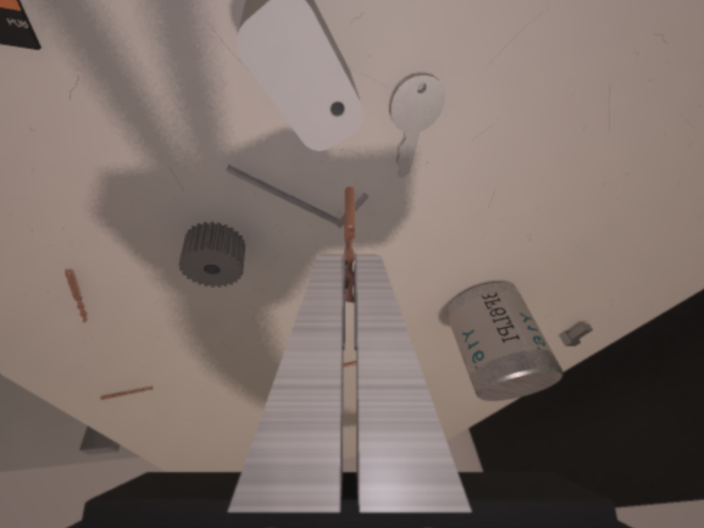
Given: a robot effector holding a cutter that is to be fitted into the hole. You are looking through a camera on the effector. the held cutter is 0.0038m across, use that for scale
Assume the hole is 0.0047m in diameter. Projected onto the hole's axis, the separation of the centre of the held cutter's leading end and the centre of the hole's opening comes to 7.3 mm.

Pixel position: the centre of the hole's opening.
[337, 109]

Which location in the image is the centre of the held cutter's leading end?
[349, 190]

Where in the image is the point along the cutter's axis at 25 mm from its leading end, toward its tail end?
[349, 231]

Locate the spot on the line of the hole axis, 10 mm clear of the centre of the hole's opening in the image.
[341, 124]

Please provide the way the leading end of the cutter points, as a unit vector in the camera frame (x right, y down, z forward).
[0.00, -0.76, 0.65]

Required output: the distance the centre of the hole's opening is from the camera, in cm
12.4 cm

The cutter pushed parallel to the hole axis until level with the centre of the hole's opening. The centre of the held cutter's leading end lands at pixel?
[347, 179]

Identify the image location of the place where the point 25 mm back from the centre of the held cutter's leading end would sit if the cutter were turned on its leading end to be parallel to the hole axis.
[359, 234]

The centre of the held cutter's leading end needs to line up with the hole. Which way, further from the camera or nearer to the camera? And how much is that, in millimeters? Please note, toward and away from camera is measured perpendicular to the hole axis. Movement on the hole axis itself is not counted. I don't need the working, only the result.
27.3 mm nearer

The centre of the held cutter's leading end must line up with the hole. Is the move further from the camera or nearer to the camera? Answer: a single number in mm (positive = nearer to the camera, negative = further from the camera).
27.3

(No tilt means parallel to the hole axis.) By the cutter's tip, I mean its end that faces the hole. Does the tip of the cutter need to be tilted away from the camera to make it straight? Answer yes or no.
no

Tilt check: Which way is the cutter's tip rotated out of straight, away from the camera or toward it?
The tip is rotated 5° away from the camera.

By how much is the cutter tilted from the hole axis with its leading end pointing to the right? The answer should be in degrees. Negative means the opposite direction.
7

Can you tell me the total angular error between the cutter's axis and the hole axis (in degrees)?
9
